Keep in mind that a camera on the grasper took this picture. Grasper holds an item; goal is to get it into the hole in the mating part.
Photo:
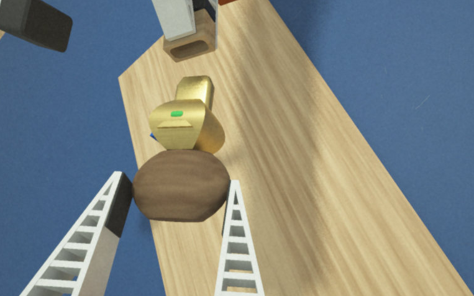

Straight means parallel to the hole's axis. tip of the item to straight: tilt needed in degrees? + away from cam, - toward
+4.5°
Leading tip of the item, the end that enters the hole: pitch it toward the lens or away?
Away
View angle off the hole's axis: 49.3°
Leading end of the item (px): (197, 79)
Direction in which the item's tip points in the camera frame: [0.07, -0.96, 0.28]
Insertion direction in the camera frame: [-0.06, -0.94, 0.32]
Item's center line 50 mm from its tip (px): (180, 187)
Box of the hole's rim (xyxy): [167, 38, 211, 59]
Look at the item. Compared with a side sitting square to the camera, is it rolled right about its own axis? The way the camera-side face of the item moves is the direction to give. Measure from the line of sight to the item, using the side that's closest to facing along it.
No
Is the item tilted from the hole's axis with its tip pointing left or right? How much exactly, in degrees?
Right, 6.6°
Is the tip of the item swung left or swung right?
It's swung right.
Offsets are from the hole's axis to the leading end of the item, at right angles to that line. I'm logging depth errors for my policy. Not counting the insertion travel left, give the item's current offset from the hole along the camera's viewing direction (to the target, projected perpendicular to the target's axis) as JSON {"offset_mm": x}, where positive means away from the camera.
{"offset_mm": 5.1}
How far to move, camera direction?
5.1 mm toward the camera.
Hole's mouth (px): (189, 49)
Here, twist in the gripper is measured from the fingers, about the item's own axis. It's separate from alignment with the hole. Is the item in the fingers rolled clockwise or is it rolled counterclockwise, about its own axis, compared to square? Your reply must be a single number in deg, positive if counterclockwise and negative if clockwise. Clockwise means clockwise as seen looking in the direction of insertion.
13.9
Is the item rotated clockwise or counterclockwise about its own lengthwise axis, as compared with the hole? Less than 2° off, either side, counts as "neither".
Clockwise
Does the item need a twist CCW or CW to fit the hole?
It needs a 6.5° twist CCW.
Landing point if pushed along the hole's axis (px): (197, 58)
